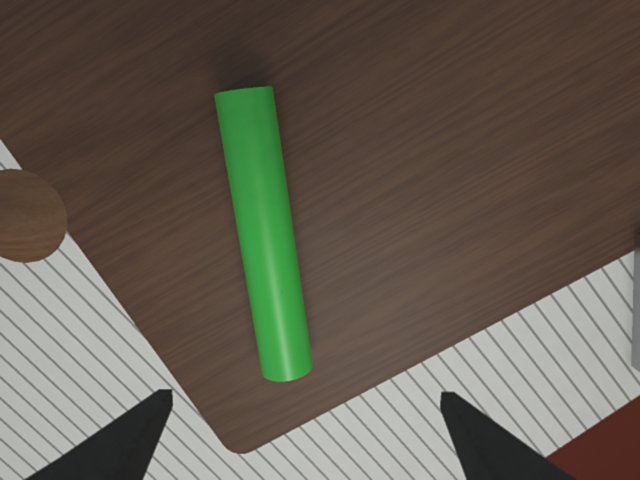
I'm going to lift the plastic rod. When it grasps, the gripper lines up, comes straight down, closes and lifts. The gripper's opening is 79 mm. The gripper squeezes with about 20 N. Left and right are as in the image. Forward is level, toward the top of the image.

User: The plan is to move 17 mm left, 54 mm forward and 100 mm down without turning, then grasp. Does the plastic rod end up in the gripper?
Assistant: Yes.

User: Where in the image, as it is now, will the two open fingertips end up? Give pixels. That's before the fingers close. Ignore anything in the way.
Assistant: [185, 175] and [356, 178]
